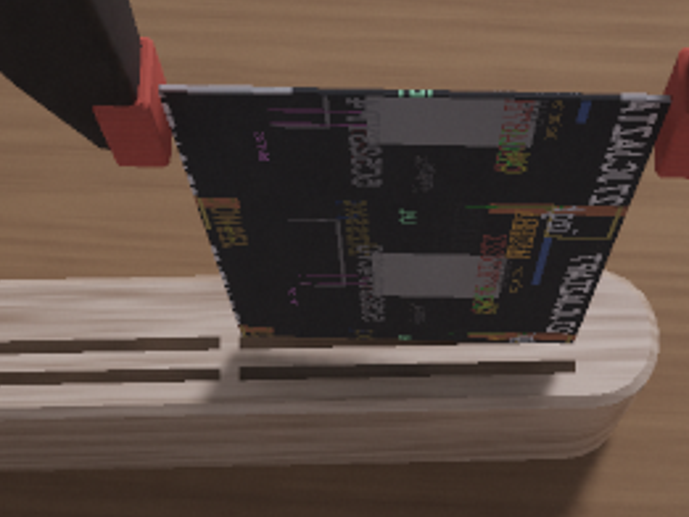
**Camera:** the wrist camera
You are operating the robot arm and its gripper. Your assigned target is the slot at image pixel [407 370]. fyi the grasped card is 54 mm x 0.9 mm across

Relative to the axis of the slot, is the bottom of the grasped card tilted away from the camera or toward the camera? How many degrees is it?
2° away
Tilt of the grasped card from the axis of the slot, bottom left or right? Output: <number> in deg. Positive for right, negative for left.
2
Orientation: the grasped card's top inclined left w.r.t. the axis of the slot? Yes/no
Yes
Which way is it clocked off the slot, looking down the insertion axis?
Clockwise
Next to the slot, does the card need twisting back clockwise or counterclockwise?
counterclockwise
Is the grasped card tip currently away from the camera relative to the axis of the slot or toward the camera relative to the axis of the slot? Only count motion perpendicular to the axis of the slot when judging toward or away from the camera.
Away
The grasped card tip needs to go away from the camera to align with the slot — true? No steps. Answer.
No
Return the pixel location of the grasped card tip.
(406, 337)
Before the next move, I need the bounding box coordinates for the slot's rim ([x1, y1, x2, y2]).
[239, 359, 575, 380]
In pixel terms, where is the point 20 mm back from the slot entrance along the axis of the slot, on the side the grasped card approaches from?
(412, 330)
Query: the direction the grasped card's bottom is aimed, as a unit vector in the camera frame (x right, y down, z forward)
[0.02, 0.20, 0.98]
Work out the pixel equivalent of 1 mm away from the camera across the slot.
5.8
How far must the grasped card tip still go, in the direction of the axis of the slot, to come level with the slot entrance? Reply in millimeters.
3.7 mm
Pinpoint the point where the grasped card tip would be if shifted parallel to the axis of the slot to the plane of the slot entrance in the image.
(406, 344)
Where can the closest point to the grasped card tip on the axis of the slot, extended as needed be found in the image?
(408, 363)
